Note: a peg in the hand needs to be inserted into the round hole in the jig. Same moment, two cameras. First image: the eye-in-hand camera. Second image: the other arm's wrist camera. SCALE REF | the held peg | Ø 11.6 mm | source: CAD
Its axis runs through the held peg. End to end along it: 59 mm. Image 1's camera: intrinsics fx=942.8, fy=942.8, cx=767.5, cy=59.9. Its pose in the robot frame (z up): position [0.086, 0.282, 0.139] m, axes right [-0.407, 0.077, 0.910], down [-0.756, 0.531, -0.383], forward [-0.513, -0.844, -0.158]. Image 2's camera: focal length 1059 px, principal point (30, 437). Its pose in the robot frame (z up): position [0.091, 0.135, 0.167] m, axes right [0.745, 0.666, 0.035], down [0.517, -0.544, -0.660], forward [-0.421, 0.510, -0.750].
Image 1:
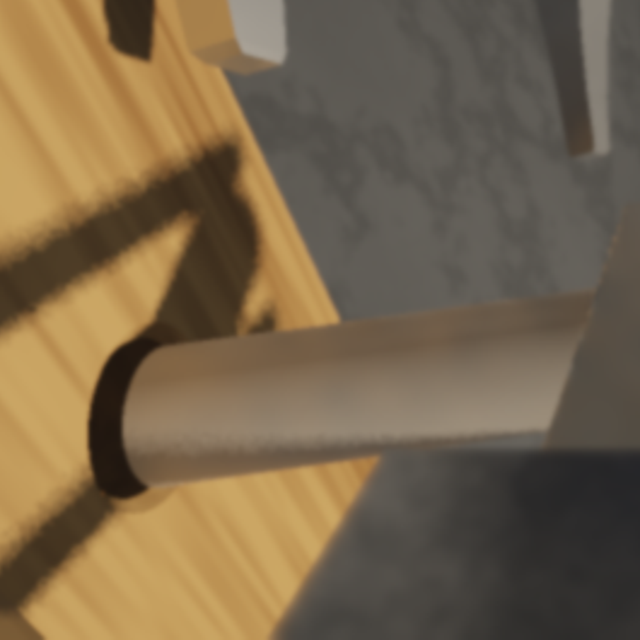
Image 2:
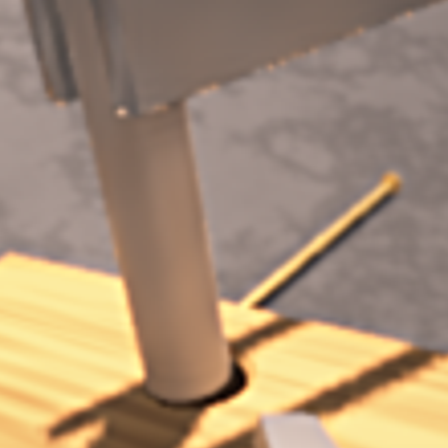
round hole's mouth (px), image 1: (150, 414)
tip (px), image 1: (166, 415)
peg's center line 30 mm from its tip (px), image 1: (514, 366)
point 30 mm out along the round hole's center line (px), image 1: (502, 372)
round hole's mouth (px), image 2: (198, 376)
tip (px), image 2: (187, 374)
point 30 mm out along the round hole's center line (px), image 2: (167, 165)
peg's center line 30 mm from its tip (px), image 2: (146, 167)
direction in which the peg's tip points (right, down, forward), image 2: [0.25, 0.78, 0.58]
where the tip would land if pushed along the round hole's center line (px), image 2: (187, 377)
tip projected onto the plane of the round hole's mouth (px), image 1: (161, 415)
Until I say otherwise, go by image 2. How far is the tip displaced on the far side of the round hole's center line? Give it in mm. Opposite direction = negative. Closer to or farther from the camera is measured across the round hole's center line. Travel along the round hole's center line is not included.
0.2
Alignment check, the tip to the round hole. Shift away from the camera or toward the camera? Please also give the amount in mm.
toward, 0.2 mm
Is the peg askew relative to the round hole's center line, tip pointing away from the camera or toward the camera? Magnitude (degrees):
away, 1 deg
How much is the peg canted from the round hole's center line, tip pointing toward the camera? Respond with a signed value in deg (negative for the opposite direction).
-1
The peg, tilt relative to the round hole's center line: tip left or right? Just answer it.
right
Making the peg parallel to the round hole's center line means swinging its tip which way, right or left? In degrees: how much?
left, 2 deg
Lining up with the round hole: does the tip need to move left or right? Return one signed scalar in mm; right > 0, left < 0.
1.5
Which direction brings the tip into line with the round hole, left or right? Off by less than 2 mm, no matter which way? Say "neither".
neither
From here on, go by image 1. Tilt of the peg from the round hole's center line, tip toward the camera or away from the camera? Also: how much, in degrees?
toward, 2 deg
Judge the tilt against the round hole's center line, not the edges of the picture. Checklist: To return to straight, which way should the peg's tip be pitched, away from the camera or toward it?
The tip should be pitched 2° away from the camera.
